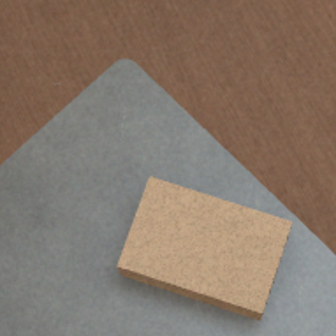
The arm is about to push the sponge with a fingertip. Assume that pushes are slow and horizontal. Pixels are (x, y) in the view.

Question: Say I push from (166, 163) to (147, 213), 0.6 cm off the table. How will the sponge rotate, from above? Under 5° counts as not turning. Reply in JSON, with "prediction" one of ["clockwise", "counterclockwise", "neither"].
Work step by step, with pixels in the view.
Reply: In the view, it goes mostly down.
The center of mass is at (205, 248).
The push's line passes left of the center of mass.
Pushing down, left of the center of mass, turns it counterclockwise.
Answer: {"prediction": "counterclockwise"}
